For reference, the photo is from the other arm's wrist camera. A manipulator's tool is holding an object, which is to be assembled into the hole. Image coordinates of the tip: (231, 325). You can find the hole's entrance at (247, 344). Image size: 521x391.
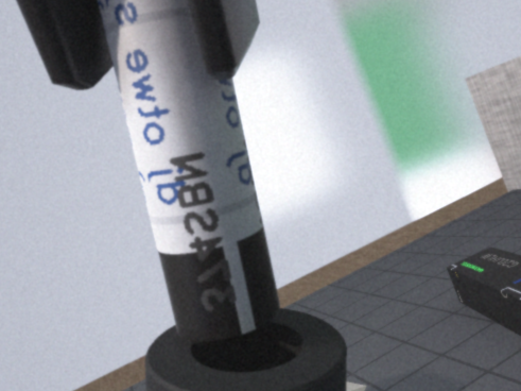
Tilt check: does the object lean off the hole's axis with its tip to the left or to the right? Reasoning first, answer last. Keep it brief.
Tip at (231, 325)
30 mm back along its center line: (181, 102)
If it were straight, that would be at (225, 98)
The difference has a component of 44.8 px to the left
At about 8.15 px/mm, that's 44.8 / 8.15 = 5.5 mm
Its tail end leans asin(5.5 / 30) = 11° that way, so its tip points to the right
Final answer: Right
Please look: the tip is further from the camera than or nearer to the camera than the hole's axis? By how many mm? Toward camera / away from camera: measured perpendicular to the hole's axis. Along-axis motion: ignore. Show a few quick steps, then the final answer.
Tip at (231, 325), hole at (247, 344)
Gap along the axis ≈ 1.1 mm
Pushed straight in, it lands at (231, 333)
Its miss has a component of 11.4 px further from the camera
Scale that way ≈ 3.38 px/mm
Offset = 11.4 / 3.38 = 3.4 mm
Final answer: Further, 3.4 mm
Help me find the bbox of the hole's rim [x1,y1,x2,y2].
[190, 321, 303, 372]
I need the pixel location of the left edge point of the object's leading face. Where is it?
(190, 335)
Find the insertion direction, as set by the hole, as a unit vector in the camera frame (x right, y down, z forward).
[0.00, 0.99, 0.15]
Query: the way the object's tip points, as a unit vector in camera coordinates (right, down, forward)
[0.18, 0.97, 0.16]
